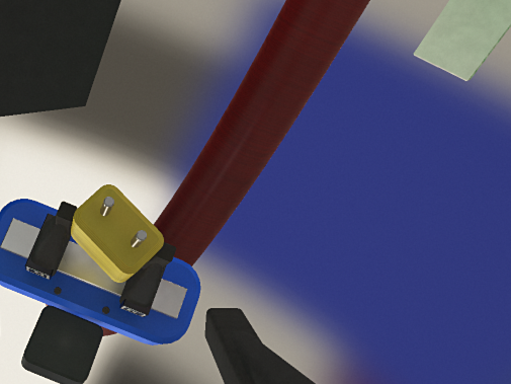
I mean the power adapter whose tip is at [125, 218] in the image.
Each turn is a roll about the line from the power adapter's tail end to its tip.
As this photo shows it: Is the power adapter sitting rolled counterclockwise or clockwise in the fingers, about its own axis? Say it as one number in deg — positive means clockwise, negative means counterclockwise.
+25
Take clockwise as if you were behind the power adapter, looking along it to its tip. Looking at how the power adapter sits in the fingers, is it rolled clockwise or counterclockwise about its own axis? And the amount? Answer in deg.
Counterclockwise, 25°
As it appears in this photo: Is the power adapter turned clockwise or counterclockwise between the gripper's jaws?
Clockwise
